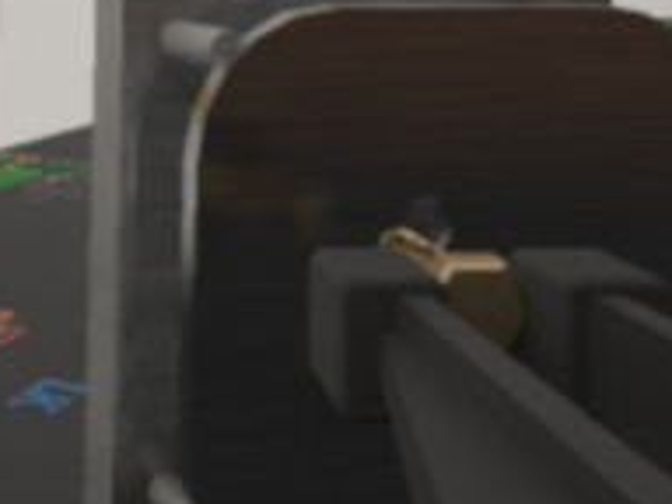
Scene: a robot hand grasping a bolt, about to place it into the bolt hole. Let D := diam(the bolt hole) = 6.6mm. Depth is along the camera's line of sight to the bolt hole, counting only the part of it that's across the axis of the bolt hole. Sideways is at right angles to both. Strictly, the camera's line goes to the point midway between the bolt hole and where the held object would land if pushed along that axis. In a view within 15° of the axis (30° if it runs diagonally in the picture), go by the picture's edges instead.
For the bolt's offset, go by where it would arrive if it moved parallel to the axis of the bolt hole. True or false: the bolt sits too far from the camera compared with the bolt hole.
False
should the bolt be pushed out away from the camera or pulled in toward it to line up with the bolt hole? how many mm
pushed out away from the camera, 9.3 mm
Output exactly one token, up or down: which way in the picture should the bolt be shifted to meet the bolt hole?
up
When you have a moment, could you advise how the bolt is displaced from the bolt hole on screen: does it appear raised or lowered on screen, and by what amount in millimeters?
Lowered, 4.4 mm
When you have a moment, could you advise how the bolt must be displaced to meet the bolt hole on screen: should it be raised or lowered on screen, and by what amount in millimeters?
Raised, 4.4 mm
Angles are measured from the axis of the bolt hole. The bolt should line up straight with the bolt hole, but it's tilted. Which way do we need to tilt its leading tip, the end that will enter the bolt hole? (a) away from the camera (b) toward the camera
b
